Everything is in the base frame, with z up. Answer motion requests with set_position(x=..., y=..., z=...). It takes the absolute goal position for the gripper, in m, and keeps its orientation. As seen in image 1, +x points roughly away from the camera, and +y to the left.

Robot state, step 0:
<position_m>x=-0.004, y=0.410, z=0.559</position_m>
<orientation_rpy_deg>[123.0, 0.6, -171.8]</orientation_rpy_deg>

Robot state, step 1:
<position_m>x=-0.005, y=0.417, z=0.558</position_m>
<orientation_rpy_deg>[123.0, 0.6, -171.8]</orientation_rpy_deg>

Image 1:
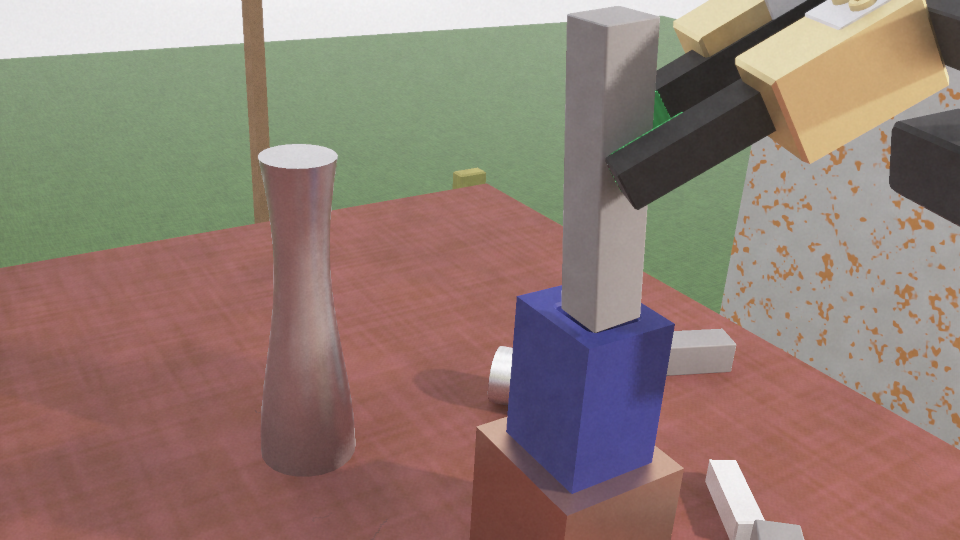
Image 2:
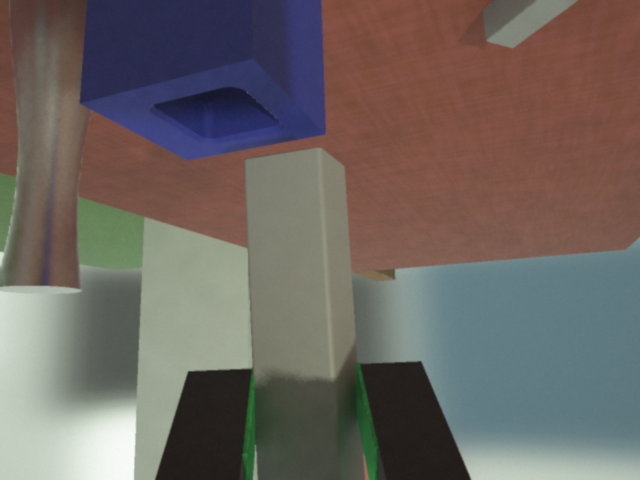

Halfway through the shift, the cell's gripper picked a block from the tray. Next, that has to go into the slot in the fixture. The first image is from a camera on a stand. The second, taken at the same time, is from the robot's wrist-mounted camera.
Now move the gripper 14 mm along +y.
set_position(x=-0.005, y=0.431, z=0.558)
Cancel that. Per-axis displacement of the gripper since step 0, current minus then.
x=-0.001, y=0.007, z=-0.001
